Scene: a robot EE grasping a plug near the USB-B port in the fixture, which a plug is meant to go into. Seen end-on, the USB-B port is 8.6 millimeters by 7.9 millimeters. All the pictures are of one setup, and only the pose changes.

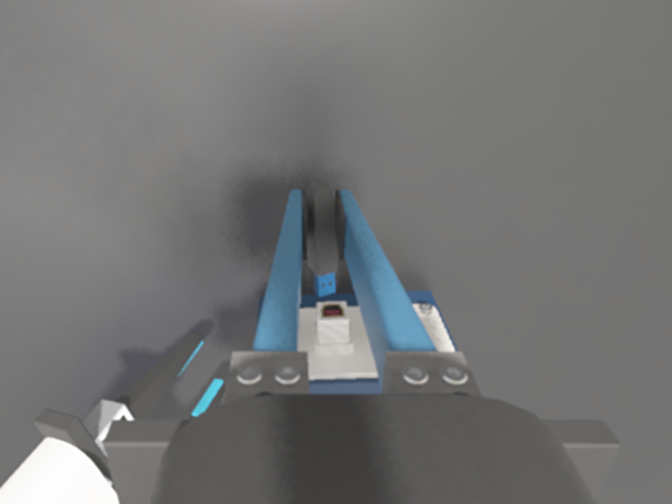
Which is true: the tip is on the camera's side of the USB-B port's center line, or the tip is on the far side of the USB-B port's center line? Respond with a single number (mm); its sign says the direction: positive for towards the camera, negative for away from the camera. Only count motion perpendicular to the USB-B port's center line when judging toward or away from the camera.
-0.5
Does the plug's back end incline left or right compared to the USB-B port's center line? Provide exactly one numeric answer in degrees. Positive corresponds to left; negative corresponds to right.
1
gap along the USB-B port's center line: 10.7 mm

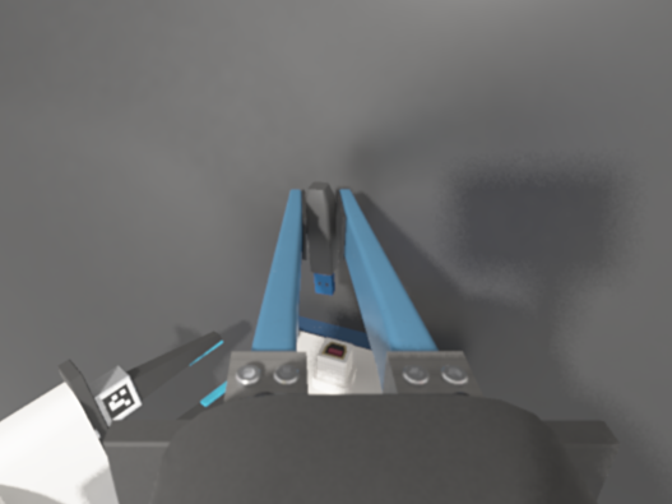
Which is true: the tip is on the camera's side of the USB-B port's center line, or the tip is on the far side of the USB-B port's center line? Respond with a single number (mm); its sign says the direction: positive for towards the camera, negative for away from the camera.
-6.5
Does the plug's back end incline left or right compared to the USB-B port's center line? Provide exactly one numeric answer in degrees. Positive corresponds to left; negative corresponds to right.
5
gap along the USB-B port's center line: 28.7 mm

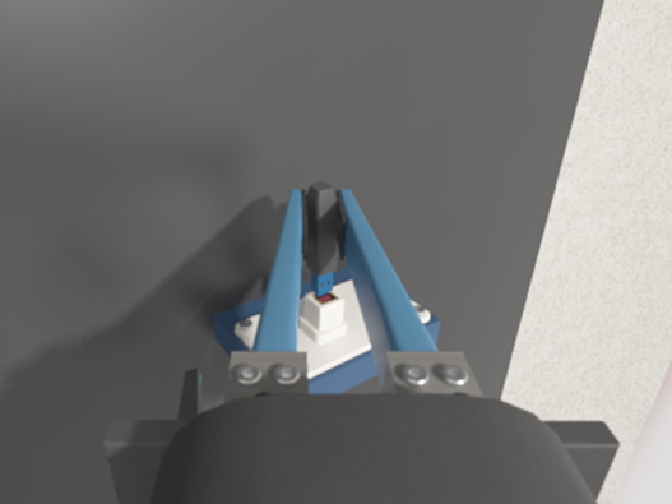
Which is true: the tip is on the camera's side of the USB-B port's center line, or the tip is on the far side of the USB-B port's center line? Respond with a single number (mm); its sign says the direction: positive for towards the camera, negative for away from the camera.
3.3
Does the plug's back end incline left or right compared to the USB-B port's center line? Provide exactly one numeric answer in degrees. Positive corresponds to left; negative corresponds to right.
2
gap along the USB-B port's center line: 5.8 mm

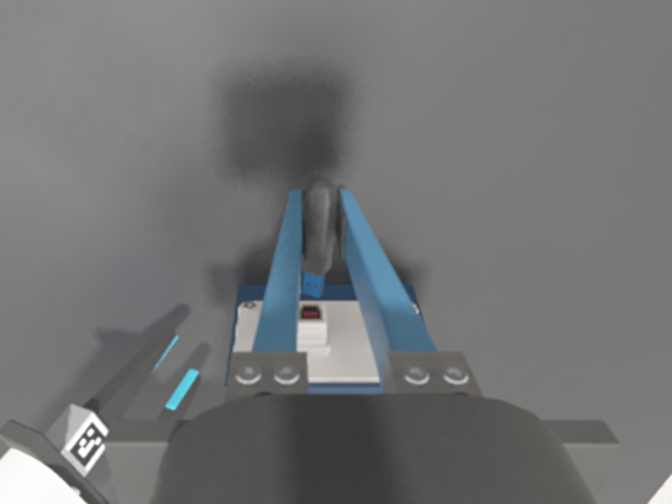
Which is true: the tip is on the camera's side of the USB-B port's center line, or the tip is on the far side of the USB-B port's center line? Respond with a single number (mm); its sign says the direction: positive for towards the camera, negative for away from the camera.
-5.2
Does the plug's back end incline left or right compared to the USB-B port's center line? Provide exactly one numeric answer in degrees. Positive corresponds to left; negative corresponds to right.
-3
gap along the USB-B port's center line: 7.4 mm

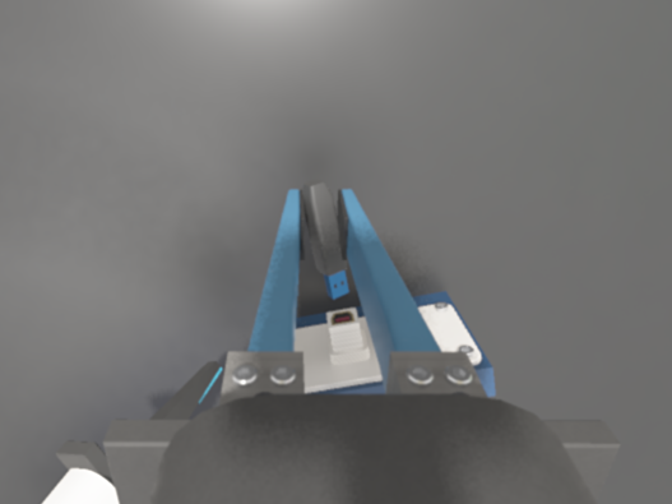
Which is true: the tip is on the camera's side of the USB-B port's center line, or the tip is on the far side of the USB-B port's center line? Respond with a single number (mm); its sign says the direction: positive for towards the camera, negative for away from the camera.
4.5
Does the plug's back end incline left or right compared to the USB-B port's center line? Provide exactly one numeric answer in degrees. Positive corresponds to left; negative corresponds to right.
0
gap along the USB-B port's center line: 15.4 mm

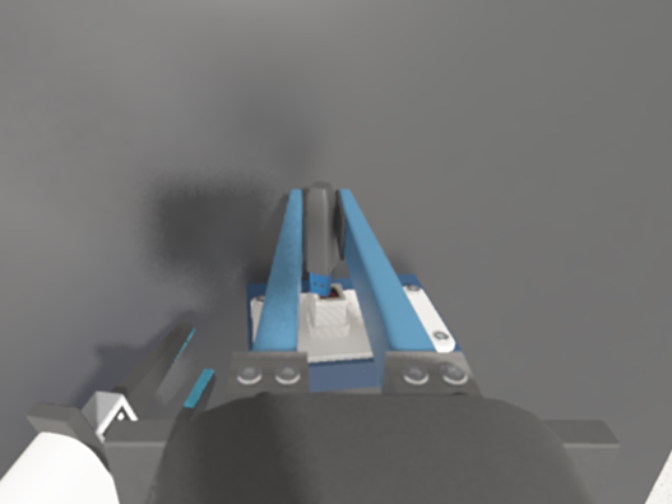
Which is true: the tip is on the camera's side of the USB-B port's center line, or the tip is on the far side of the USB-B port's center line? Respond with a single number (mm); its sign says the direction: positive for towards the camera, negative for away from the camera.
2.3
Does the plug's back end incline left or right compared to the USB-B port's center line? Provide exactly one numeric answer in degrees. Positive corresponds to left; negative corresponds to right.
2
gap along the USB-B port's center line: 2.5 mm

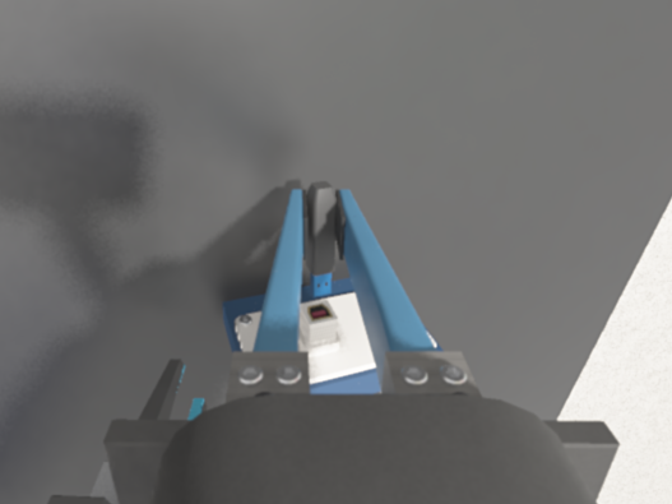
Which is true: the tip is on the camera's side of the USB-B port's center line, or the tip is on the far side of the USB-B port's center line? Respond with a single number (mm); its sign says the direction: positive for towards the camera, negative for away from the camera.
-1.6
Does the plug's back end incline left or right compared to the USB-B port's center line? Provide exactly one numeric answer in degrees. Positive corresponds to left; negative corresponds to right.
3
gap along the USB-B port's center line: 11.1 mm
